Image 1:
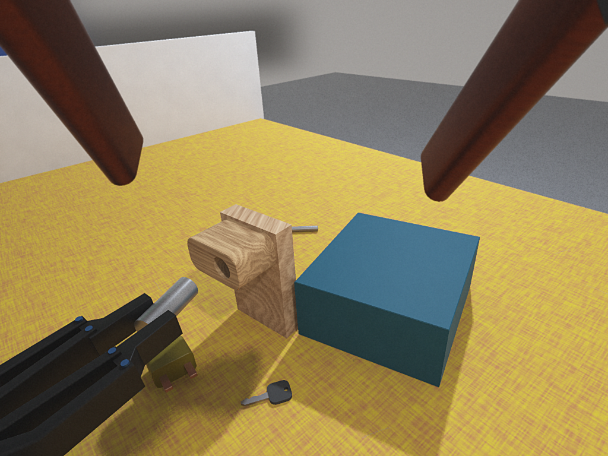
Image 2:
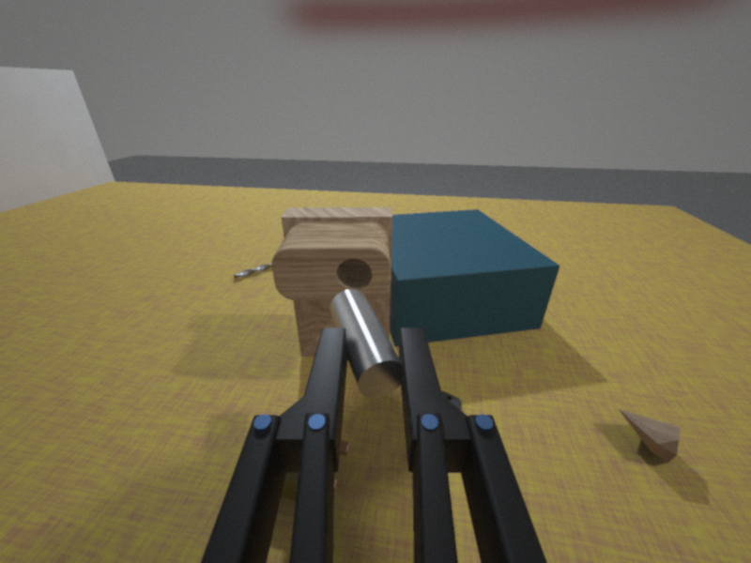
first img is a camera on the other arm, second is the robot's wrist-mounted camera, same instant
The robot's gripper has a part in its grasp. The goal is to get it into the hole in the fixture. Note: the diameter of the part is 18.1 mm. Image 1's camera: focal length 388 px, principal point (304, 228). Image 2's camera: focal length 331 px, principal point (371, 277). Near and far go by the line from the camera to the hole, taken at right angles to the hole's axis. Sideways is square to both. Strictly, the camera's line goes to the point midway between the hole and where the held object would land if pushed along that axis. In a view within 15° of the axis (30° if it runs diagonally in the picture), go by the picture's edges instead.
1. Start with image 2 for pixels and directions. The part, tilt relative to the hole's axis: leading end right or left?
left
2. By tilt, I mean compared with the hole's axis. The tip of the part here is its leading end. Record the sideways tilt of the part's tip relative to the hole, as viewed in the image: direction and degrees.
Left, 18°
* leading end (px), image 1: (188, 286)
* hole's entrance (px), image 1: (221, 268)
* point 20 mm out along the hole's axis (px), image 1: (202, 280)
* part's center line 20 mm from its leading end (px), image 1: (171, 303)
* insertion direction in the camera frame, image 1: [0.64, -0.41, 0.65]
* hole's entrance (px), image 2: (354, 274)
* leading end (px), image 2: (348, 305)
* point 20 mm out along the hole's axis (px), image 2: (352, 293)
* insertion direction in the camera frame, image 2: [0.00, -0.49, 0.87]
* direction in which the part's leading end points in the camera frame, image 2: [-0.31, -0.48, 0.82]
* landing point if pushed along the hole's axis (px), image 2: (352, 273)
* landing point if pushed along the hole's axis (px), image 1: (220, 266)
